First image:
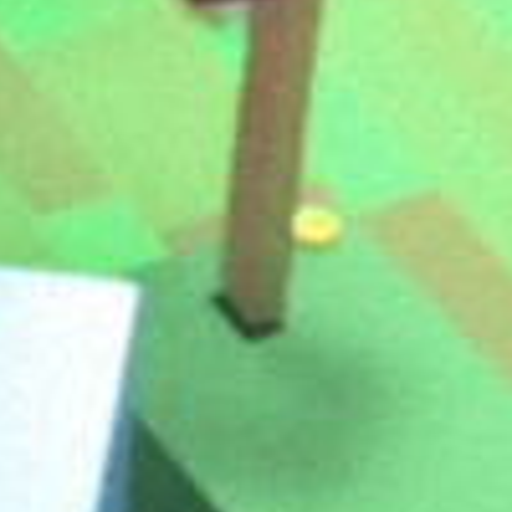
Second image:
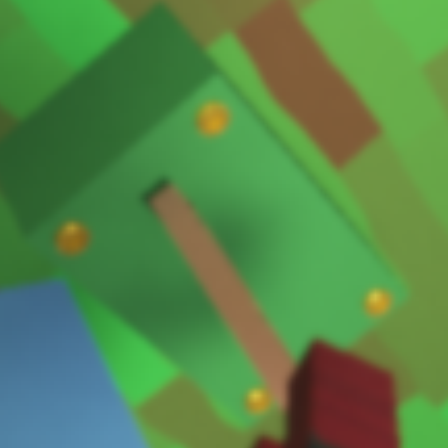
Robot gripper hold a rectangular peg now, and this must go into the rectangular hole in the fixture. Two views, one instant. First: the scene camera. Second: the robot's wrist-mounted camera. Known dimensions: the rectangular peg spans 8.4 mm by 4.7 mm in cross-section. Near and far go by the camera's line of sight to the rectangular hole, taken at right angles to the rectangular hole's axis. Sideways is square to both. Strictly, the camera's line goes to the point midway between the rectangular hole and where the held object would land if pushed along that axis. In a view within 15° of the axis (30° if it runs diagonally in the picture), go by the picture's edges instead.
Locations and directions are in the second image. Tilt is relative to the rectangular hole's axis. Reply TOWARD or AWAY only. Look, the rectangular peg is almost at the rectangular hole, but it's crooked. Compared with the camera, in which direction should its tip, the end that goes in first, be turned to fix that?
AWAY
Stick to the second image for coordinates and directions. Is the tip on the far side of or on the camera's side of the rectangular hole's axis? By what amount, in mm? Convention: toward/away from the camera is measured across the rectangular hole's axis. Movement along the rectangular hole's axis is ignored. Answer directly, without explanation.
0 mm
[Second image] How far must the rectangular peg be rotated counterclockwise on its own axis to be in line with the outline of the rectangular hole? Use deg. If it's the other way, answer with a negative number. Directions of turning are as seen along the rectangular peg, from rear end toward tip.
4.0
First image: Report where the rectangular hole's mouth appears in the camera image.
(246, 312)
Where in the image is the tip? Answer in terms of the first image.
(250, 302)
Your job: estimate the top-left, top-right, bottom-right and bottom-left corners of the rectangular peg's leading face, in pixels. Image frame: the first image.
(221, 286), (249, 278), (279, 318), (252, 327)
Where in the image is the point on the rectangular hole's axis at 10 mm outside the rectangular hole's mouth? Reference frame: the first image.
(251, 249)
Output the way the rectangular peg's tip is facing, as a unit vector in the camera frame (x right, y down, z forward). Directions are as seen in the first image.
[-0.04, 0.79, 0.62]
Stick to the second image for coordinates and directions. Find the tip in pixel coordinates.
(172, 205)
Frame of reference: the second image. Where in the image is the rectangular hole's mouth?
(167, 202)
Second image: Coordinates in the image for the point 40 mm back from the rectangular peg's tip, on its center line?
(274, 363)
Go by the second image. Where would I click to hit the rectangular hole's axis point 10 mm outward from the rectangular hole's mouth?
(188, 236)
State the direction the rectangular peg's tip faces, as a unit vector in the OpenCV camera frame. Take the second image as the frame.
[-0.42, -0.61, 0.68]
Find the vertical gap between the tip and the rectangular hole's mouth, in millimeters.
1 mm
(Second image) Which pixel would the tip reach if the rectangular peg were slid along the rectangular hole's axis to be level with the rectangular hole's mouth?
(169, 200)
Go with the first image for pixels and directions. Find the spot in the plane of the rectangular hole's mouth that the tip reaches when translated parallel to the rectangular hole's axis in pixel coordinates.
(249, 311)
